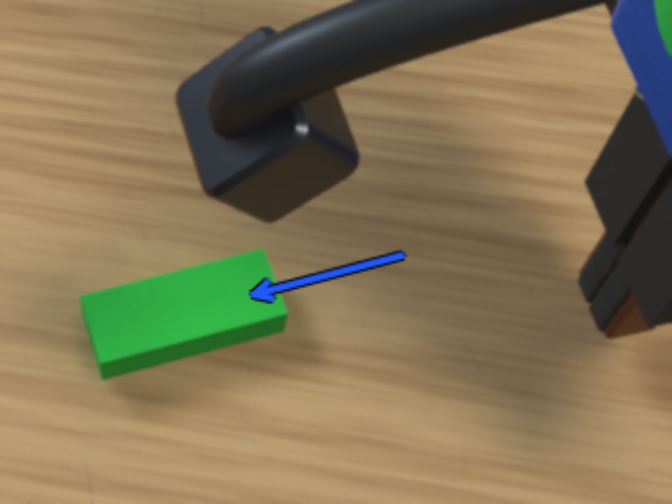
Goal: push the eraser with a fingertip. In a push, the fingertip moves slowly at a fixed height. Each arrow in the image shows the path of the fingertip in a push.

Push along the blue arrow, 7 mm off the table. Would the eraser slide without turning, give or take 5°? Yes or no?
Yes
